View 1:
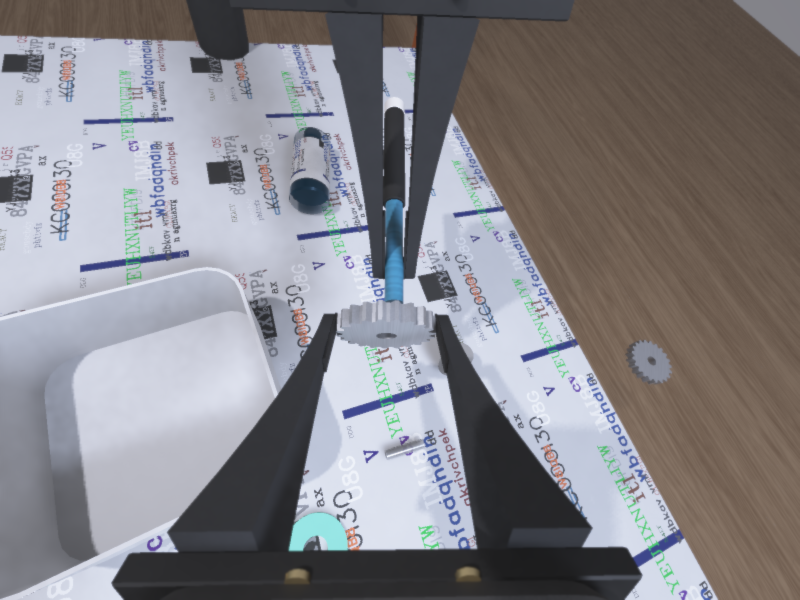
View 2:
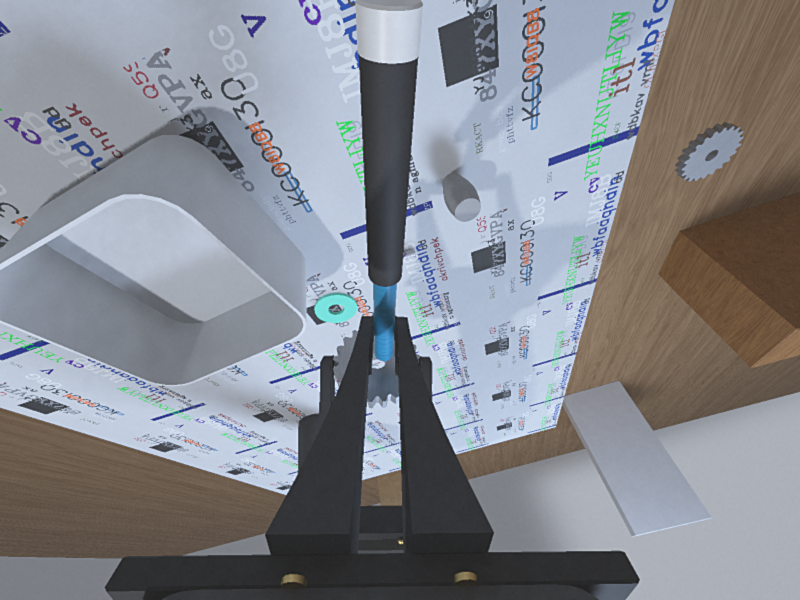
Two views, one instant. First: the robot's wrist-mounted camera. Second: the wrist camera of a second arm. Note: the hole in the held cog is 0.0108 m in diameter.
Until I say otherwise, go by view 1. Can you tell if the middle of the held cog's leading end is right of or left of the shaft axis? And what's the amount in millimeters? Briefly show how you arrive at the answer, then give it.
Leading end at (386, 318), shaft at (394, 303)
Gap along the axis ≈ 8.8 mm
Pushed straight on, it lands at (386, 303)
Its miss has a component of 7.4 px left
Scale that way ≈ 1.88 px/mm
Offset = 7.4 / 1.88 = 3.9 mm
So: left, 3.9 mm
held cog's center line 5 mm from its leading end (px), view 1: (386, 328)
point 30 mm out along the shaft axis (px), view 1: (393, 358)
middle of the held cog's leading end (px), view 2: (376, 360)
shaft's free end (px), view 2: (383, 353)
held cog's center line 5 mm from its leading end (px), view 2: (377, 364)
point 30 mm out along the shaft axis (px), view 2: (383, 376)
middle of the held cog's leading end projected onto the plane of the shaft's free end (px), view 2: (376, 352)
